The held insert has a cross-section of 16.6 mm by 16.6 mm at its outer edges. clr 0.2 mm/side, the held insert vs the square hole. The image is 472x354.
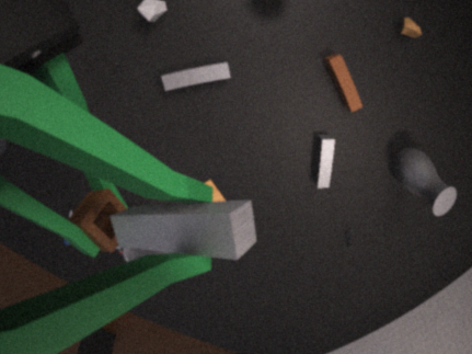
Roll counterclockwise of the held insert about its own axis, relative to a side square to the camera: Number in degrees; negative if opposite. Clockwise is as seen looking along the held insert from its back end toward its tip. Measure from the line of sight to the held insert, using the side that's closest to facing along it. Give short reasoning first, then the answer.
Across its tip, its midline runs from [122, 210] to [130, 240]
Square to the camera, that would run from [126, 210] to [126, 241]
So it's rolled about 21° counterclockwise
Final answer: 21
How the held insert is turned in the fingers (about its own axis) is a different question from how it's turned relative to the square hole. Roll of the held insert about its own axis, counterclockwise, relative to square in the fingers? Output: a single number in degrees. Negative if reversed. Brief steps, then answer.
Across its tip, its midline runs from [122, 210] to [130, 240]
Square in the fingers, that would run from [126, 210] to [126, 241]
So it's rolled about 21° counterclockwise
Final answer: 21
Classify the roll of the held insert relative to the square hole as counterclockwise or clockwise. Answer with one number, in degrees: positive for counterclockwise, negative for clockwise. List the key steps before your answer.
Across its tip, its midline runs from [122, 210] to [130, 240]
Matched to the square hole, that would run from [116, 215] to [135, 235]
So it's rolled about 30° clockwise
Final answer: -30
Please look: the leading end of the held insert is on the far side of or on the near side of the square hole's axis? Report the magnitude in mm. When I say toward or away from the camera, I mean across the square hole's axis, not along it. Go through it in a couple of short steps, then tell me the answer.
Tip at [126, 225], square hole at [110, 220]
Gap along the axis ≈ 20.2 mm
Pushed straight in, it lands at [106, 225]
Its miss has a component of 3.2 px to the near side
Scale that way ≈ 1.39 px/mm
Offset = 3.2 / 1.39 = 2.3 mm
Final answer: near side, 2.3 mm
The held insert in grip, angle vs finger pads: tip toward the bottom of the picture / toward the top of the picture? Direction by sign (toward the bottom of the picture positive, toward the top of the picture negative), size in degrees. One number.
0
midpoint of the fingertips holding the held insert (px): [198, 228]
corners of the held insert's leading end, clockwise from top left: [109, 215], [133, 206], [141, 234], [118, 246]
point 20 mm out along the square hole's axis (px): [129, 220]
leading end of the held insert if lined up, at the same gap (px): [129, 220]
